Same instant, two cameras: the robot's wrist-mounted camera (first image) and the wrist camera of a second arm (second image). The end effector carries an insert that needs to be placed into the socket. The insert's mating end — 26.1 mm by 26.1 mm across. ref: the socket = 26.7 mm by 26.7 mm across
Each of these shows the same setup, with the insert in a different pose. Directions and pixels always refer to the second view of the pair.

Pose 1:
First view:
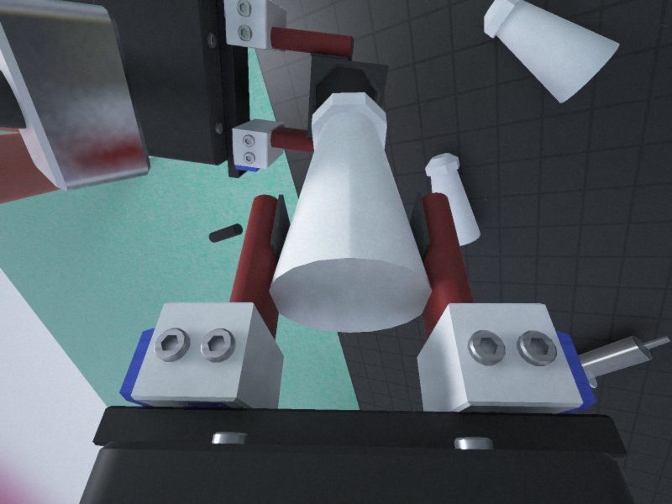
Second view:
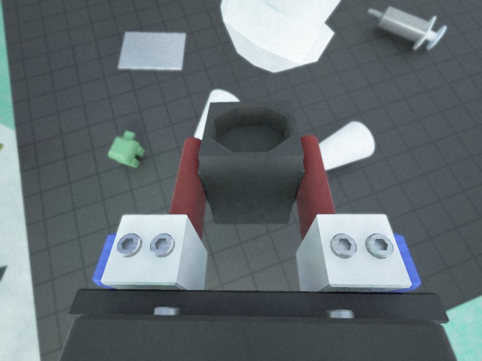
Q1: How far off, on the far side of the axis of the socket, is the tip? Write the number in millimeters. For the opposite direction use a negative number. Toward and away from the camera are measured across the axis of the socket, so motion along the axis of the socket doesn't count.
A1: 1
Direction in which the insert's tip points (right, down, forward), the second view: [-0.38, 0.61, 0.70]
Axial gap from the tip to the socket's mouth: 22 mm

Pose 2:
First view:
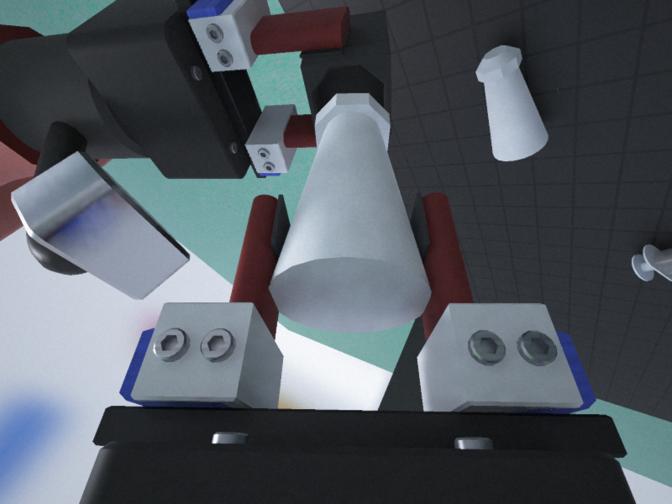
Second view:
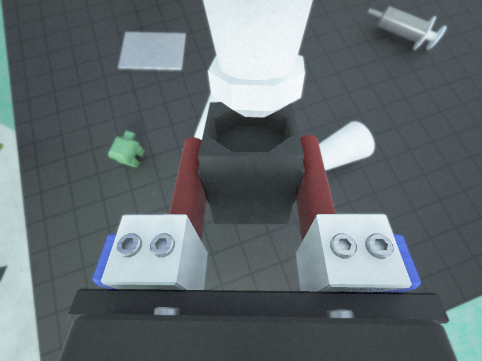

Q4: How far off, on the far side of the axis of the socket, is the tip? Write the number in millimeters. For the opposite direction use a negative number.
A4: 1
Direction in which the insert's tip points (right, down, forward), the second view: [0.04, 0.66, 0.75]
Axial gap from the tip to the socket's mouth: 7 mm
